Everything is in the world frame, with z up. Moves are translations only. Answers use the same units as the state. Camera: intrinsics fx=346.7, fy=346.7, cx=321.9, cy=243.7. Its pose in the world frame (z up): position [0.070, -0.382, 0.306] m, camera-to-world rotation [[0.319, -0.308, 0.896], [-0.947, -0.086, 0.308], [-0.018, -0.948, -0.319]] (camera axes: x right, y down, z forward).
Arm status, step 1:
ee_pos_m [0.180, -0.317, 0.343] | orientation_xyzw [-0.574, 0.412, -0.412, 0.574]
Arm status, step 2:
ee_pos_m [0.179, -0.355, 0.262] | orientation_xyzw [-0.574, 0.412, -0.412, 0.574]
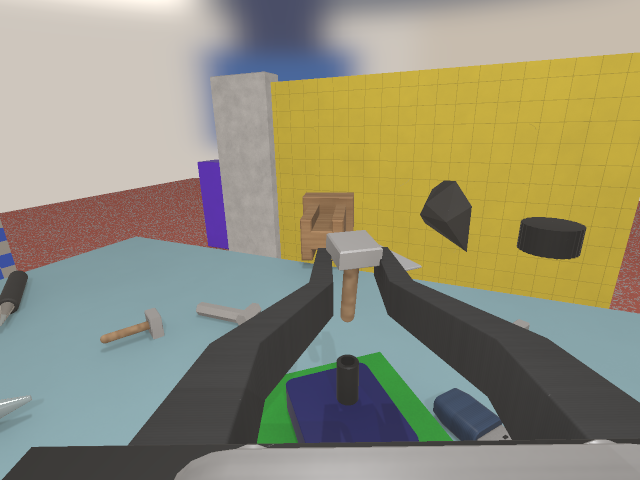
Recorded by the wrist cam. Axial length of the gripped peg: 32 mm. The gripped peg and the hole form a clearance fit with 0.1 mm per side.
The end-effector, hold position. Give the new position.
[0.179, -0.355, 0.262]
